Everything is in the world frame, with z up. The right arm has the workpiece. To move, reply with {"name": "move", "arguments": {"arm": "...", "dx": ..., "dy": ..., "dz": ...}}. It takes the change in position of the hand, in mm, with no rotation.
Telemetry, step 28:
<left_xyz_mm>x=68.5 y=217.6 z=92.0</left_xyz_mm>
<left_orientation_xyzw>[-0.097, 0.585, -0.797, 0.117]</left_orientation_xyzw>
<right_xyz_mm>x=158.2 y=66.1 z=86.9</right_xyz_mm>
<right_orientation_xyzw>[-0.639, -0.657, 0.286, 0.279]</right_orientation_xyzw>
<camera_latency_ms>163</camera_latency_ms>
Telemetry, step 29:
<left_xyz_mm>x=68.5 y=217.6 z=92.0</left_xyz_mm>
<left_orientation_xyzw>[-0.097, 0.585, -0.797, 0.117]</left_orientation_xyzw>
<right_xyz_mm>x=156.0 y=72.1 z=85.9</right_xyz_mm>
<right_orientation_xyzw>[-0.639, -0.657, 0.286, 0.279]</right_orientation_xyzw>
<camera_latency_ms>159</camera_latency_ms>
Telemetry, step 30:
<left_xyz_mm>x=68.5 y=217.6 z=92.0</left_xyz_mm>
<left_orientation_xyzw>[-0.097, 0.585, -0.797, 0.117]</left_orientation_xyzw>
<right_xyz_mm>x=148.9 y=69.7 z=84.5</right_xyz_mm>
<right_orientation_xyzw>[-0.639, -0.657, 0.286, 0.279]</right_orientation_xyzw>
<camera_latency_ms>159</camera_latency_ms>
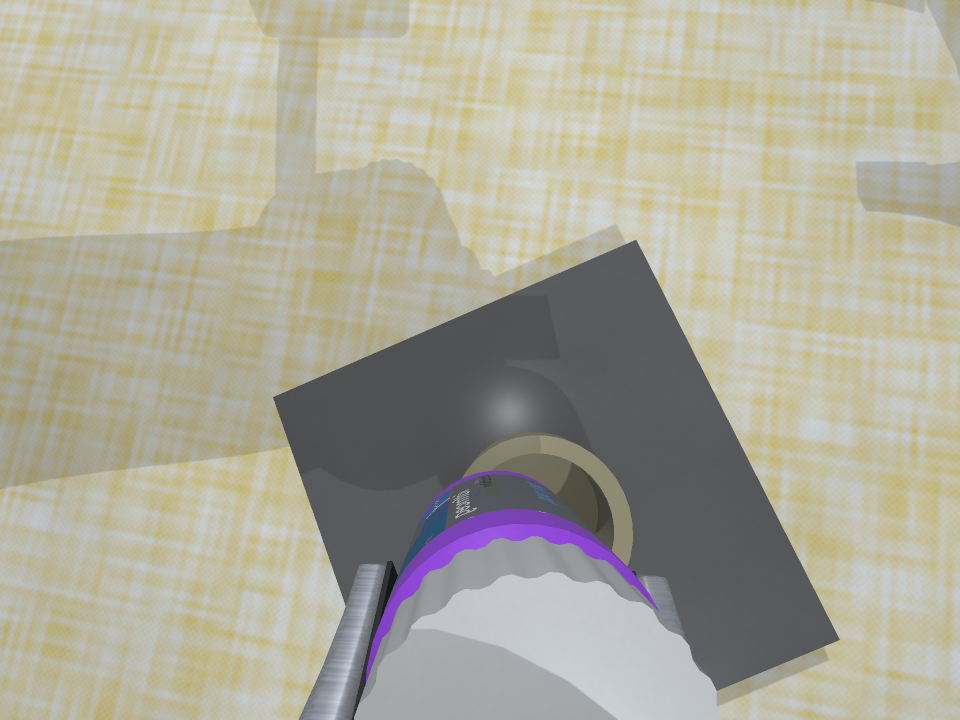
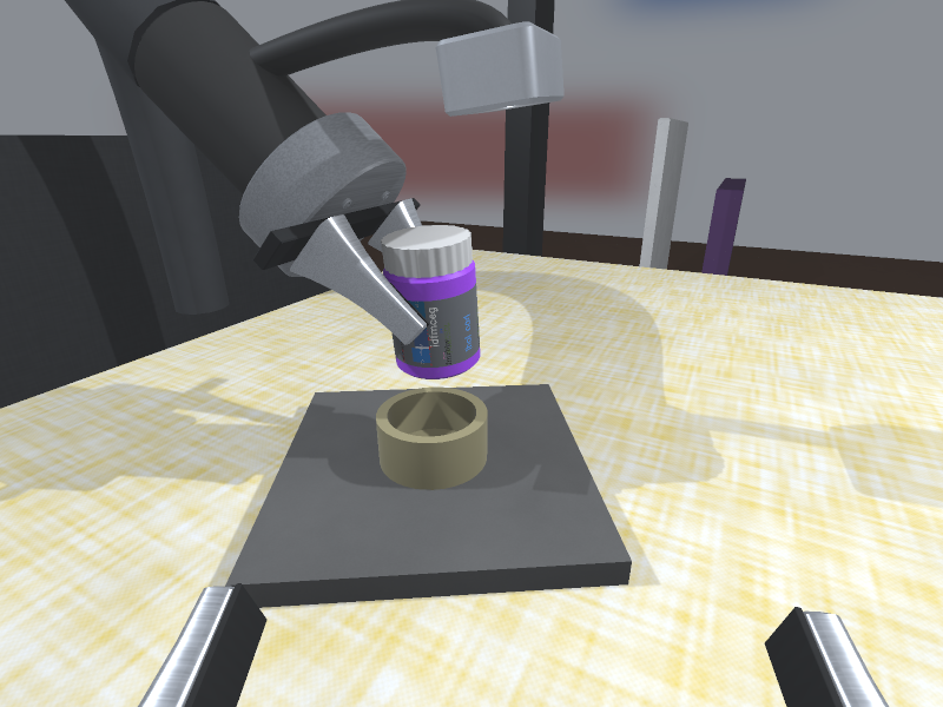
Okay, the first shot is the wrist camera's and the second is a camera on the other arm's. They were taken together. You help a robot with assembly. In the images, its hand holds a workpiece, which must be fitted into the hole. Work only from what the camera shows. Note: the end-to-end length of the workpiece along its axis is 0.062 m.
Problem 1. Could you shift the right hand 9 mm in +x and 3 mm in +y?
{"name": "move", "arguments": {"arm": "right", "dx": 9.0, "dy": 3.0, "dz": 0.0}}

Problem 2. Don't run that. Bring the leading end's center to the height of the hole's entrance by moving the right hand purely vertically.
{"name": "move", "arguments": {"arm": "right", "dx": 0.0, "dy": 0.0, "dz": -23.4}}
